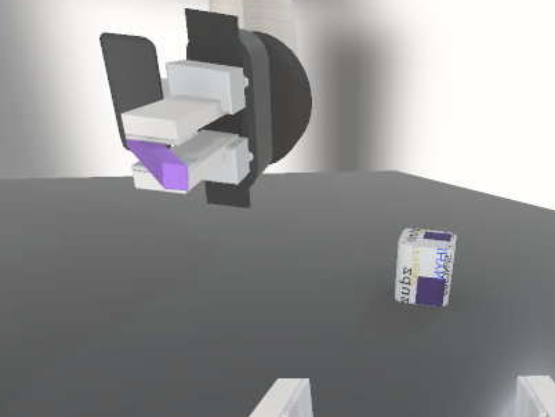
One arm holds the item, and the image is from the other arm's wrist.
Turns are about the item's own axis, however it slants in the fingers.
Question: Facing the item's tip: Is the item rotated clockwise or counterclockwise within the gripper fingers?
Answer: Clockwise
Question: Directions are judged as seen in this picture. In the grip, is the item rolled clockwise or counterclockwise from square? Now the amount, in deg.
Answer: 7° clockwise
